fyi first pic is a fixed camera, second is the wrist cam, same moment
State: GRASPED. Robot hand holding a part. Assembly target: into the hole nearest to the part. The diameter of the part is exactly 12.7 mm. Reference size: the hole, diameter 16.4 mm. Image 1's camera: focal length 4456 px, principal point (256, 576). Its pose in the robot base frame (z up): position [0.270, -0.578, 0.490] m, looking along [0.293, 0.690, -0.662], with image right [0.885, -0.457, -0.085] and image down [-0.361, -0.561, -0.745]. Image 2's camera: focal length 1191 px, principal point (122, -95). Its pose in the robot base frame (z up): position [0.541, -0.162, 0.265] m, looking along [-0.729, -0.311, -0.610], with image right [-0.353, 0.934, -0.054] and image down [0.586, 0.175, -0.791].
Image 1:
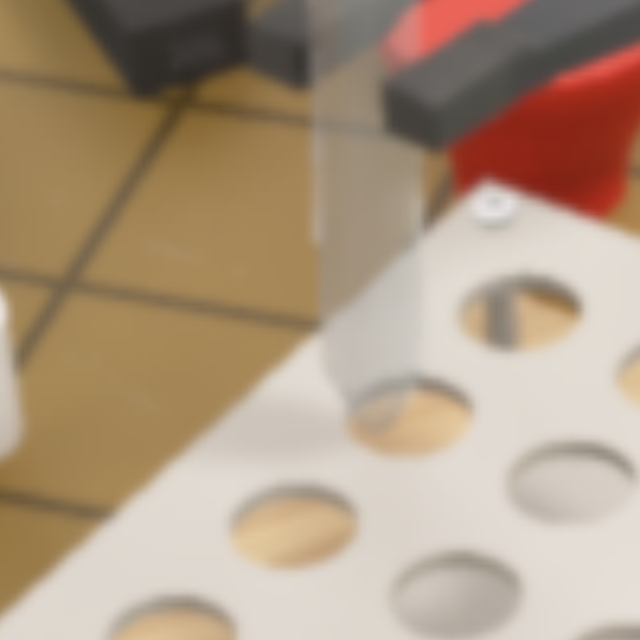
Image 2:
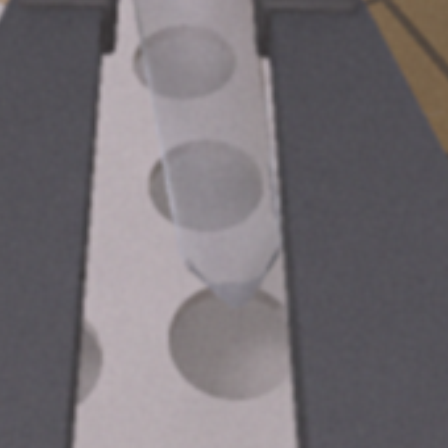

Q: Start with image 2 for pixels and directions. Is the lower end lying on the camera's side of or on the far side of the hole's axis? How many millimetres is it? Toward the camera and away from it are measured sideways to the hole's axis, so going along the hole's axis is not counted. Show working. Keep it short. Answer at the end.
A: Image 2: lower end at (238, 298), hole at (233, 339)
Image 1: lower end at (376, 427), hole at (409, 416)
Let g be the gap along the axis, d the offset away from image 2's camera, and s the offset to the right in image 2
s ≈ 0.6 mm
In image 2 it looks 5.0 mm out along the axis: 0.53 g + 0.85 d = 5.0
In image 1 it looks -1.0 mm out along the axis: 0.77 g - 0.43 d + 0.47 s = -1.0
Solving: g = 1.2 mm, d = 5.1 mm
So: Far side, 5.1 mm
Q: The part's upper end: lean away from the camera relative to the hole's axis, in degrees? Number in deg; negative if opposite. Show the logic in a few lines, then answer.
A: If it were straight, the part would be seen about 34° from end-on
It's seen about 36° from end-on
Its upper end leans 36 - 34 = 2° away from the camera, so its lower end points towards the camera
So: 2
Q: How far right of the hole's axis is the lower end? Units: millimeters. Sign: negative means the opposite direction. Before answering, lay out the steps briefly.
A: Lower end at (238, 298), hole at (233, 339)
Gap along the axis ≈ 1.2 mm
Pushed straight in, it lands at (238, 303)
Its miss has a component of 4.7 px right
Scale that way ≈ 7.9 px/mm
Offset = 4.7 / 7.9 = 0.6 mm
So: 0.6
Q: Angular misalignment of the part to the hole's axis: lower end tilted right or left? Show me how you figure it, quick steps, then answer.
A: Lower end at (238, 298)
30 mm back along its center line: (214, 136)
If it were straight, that would be at (239, 141)
The difference has a component of 24.9 px left
At about 8.85 px/mm, that's 24.9 / 8.85 = 2.8 mm
Its upper end leans asin(2.8 / 30) = 5° that way, so its lower end points right
So: Right
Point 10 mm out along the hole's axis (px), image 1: (404, 354)
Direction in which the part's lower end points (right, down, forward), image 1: [0.04, 0.69, 0.73]
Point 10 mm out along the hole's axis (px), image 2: (233, 291)
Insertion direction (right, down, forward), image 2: [0.05, 0.79, 0.61]
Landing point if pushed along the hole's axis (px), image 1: (377, 434)
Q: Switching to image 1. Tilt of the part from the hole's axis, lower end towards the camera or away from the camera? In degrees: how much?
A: Away, 5°
